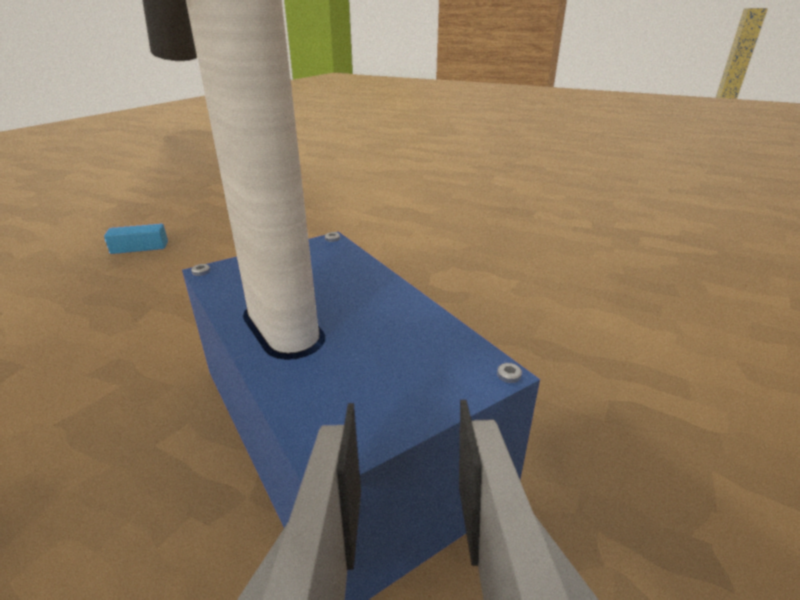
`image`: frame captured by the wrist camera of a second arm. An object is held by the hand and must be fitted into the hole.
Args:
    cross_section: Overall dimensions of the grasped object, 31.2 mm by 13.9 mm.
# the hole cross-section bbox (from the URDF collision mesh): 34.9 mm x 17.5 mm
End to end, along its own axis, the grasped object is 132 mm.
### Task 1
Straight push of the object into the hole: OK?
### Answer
Yes. It's lined up and straight, so guide it straight in.

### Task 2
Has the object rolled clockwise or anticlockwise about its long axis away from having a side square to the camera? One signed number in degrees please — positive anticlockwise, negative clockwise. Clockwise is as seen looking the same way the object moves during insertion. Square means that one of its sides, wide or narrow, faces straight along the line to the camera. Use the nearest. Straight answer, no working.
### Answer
+17

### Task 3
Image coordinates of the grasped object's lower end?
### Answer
[282, 322]

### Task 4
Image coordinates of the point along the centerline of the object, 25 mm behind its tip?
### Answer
[270, 244]

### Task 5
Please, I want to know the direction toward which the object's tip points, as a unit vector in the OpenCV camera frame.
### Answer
[0.00, 0.86, 0.52]

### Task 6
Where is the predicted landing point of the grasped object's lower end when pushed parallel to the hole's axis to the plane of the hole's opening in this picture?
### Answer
[282, 325]
